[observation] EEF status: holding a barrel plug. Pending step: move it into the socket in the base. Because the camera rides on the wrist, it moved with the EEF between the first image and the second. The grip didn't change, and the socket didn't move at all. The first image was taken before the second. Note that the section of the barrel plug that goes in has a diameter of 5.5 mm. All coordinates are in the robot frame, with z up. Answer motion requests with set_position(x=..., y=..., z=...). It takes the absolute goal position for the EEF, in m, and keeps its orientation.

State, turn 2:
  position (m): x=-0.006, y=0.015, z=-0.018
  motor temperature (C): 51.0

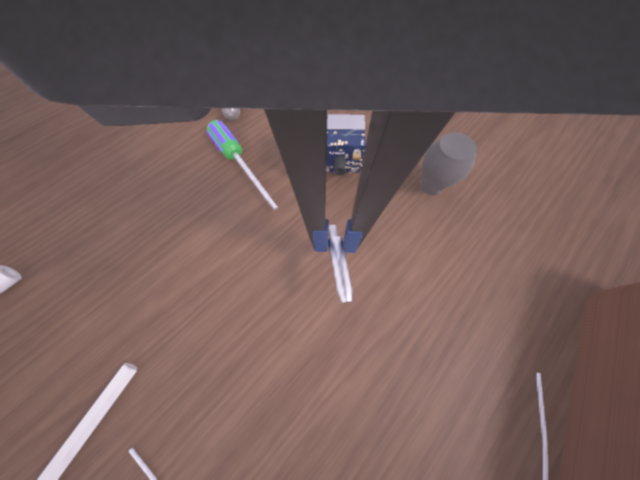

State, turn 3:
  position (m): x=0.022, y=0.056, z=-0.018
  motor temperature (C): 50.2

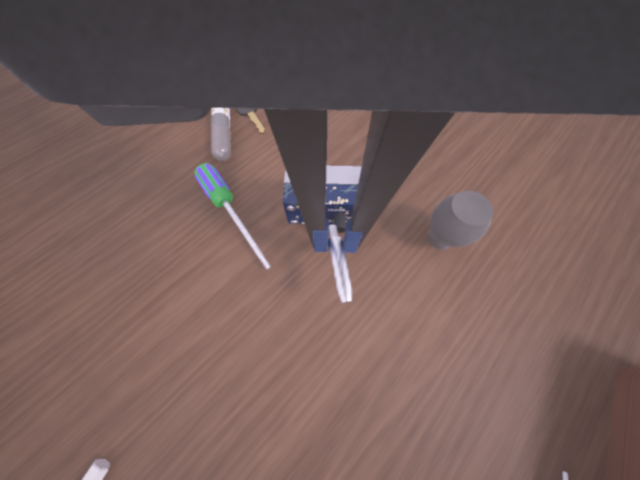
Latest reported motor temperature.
50.2 C

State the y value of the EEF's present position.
0.056 m

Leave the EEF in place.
set_position(x=0.022, y=0.056, z=-0.018)
